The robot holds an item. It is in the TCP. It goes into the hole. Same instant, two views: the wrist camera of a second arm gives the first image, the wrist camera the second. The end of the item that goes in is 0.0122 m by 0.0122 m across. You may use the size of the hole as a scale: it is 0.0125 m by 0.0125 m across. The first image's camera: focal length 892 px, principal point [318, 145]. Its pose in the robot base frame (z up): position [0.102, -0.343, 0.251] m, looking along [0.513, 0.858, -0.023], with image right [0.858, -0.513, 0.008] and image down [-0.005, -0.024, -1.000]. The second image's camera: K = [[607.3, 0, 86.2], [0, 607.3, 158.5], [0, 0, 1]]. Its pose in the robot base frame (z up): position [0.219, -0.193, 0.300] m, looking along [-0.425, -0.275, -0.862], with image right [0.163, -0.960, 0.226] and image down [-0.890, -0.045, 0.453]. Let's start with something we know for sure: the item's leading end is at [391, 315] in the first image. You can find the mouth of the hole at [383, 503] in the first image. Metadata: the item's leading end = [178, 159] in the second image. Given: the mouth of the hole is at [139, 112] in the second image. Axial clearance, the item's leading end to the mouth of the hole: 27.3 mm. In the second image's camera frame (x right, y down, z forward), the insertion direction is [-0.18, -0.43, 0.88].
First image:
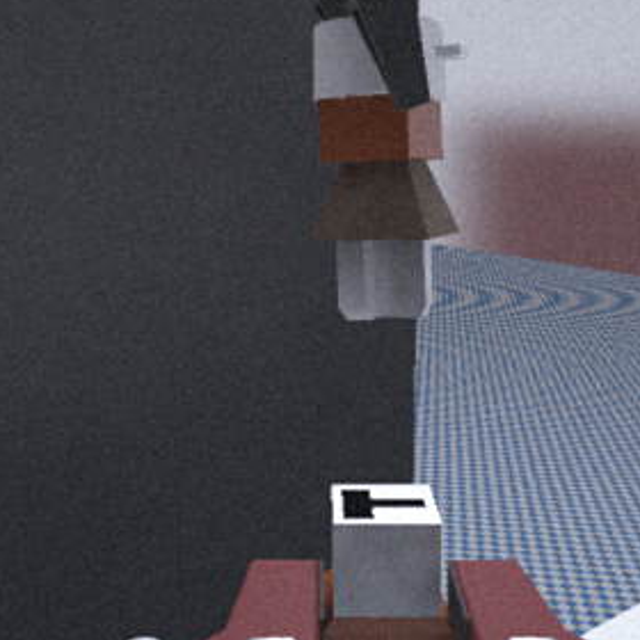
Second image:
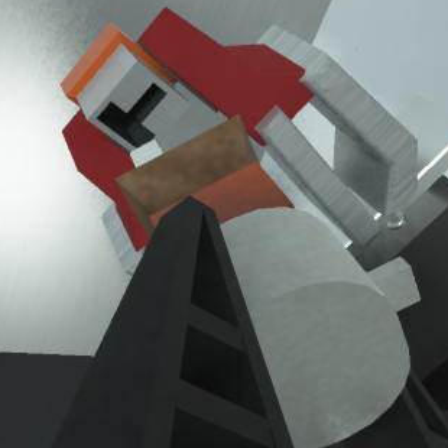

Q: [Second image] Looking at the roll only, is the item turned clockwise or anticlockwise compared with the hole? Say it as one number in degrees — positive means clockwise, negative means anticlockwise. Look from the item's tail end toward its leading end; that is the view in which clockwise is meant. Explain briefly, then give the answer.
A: Across its leading end, its midline runs from [148, 174] to [208, 144]
Matched to the hole, that would run from [156, 183] to [201, 135]
So it's rolled about 22° clockwise
So: 22

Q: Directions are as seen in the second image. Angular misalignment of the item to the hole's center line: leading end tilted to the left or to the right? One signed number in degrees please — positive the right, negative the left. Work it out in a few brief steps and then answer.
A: Leading end at [178, 159]
30 mm back along its center line: [251, 279]
If it were straight, that would be at [262, 275]
The difference has a component of 11.0 px to the left
At about 8.4 px/mm, that's 11.0 / 8.4 = 1.3 mm
Its tail end leans asin(1.3 / 30) = 2° that way, so its leading end points to the right
So: 2

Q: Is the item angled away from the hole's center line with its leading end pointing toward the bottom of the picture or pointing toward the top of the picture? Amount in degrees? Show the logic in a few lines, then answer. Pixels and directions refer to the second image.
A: Leading end at [178, 159]
30 mm back along its center line: [251, 279]
If it were straight, that would be at [262, 275]
The difference has a component of 3.1 px toward the bottom of the picture
At about 7.31 px/mm, that's 3.1 / 7.31 = 0.4 mm
Its tail end leans asin(0.4 / 30) = 1° that way, so its leading end points toward the top of the picture
So: up, 1°

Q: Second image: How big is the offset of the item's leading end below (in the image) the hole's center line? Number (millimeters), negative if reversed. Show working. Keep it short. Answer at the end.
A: Leading end at [178, 159], hole at [139, 112]
Gap along the axis ≈ 27.3 mm
Pushed straight in, it lands at [134, 99]
Its miss has a component of 13.4 px toward the top of the picture
Scale that way ≈ 4.76 px/mm
Offset = 13.4 / 4.76 = 2.8 mm
So: -2.8

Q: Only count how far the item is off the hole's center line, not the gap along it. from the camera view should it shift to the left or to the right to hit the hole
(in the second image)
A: to the right

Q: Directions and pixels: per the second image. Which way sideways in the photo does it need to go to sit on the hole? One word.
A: right
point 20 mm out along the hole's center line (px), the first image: [383, 367]
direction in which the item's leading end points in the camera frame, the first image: [0.04, 1.00, -0.05]
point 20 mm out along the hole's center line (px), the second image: [170, 155]
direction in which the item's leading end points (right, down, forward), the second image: [-0.14, -0.45, 0.88]
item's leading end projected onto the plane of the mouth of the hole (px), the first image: [391, 496]

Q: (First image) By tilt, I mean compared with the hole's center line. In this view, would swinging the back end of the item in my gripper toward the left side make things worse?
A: Yes

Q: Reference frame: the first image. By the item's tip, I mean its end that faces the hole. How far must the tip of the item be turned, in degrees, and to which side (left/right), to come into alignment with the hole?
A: 2 degrees, left

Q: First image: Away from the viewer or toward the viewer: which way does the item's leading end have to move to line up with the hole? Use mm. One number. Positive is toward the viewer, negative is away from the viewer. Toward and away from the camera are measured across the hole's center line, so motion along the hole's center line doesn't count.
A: 2.8

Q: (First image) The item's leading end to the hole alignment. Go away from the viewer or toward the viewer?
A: toward
